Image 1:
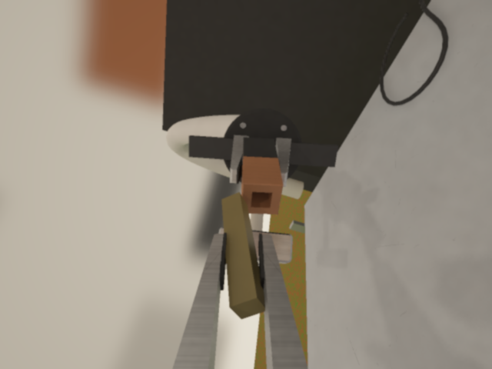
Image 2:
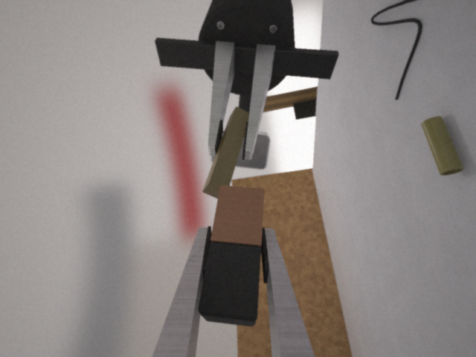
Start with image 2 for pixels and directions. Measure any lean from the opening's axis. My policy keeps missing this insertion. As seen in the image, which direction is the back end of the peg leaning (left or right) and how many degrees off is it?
Right, 7 degrees

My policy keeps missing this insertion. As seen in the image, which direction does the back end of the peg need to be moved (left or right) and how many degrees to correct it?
Left, 7 degrees

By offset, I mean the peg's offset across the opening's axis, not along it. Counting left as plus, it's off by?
12.7 mm

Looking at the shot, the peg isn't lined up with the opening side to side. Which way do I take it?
Right

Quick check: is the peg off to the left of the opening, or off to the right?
It's off to the left.
